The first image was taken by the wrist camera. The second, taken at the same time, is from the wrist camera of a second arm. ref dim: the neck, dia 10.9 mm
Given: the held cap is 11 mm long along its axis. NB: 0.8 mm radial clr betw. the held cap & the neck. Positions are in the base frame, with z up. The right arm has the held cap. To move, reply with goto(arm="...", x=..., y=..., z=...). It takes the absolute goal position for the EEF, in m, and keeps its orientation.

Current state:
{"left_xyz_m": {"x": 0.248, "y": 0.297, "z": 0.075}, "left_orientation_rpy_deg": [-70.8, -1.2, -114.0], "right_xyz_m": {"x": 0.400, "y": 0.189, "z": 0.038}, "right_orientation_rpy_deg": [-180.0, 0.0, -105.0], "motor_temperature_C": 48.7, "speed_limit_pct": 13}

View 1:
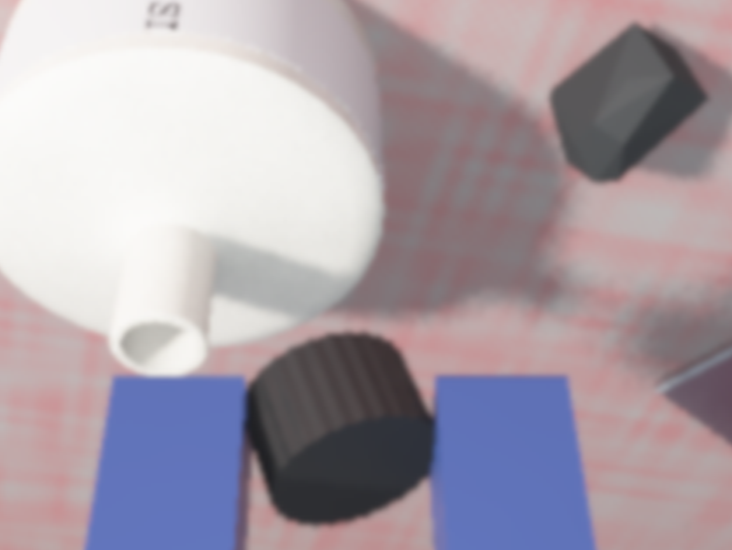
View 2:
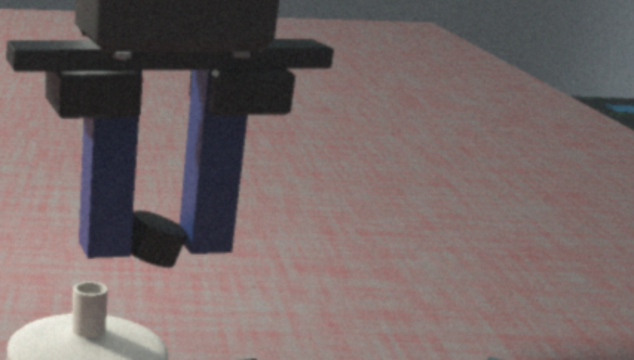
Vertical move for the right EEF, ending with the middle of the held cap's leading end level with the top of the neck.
goto(arm="right", x=0.400, y=0.189, z=0.029)
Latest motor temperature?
48.7 C
